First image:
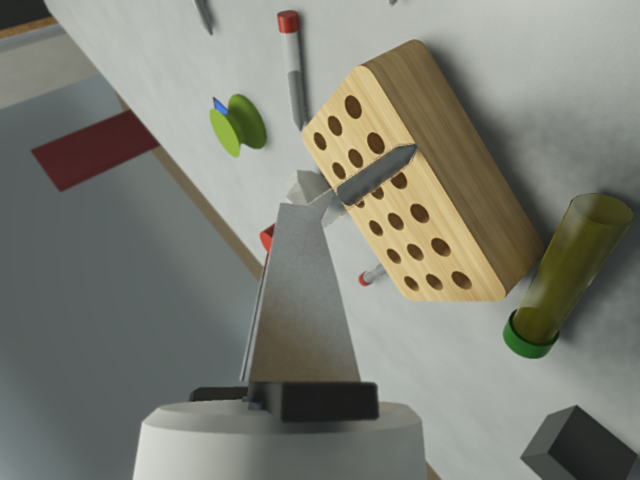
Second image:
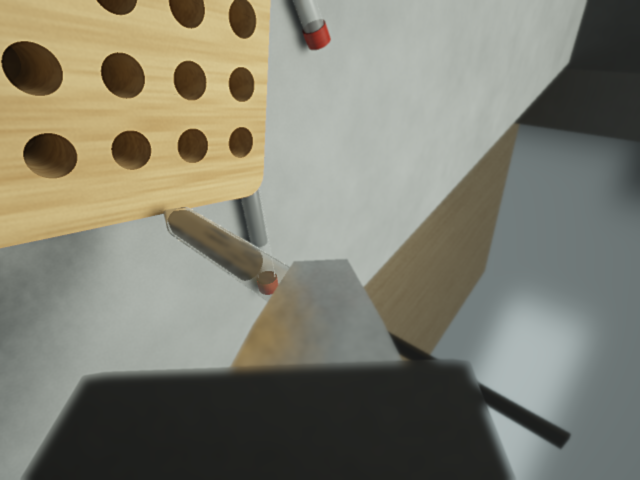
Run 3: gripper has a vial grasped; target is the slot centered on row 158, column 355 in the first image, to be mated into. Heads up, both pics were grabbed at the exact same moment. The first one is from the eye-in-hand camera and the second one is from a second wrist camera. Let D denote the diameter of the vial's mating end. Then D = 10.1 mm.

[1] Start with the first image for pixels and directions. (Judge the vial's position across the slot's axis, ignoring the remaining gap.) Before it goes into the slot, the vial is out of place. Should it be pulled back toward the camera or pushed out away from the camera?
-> Pushed out

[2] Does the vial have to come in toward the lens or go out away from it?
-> out

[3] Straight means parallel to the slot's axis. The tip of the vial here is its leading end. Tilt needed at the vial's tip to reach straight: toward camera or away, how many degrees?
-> Toward, 2°

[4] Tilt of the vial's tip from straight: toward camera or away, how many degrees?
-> Away, 2°

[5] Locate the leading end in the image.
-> (415, 145)

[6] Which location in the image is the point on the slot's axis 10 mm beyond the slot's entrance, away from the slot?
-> (341, 167)

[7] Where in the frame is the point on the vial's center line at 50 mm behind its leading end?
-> (329, 206)

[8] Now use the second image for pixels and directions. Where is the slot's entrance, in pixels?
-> (190, 81)

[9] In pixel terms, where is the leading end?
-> (167, 212)

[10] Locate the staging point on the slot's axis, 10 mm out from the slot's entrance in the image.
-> (210, 84)

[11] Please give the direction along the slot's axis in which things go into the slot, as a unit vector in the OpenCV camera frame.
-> [-0.76, -0.34, 0.56]

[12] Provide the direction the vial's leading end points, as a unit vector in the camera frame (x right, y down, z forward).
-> [-0.75, -0.37, 0.55]

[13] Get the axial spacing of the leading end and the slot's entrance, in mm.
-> 0.2 mm

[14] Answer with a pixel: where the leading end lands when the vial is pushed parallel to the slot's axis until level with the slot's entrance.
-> (166, 212)

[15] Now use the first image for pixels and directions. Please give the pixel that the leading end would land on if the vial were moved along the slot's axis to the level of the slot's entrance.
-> (416, 145)

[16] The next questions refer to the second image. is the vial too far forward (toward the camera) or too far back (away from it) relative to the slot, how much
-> too far back, 5.8 mm

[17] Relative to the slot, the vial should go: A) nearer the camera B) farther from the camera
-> A
